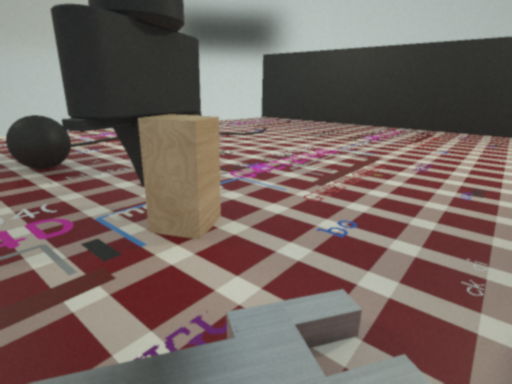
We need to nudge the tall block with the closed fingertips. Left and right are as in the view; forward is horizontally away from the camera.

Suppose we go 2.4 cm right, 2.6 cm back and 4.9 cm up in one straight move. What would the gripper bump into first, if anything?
The tall block
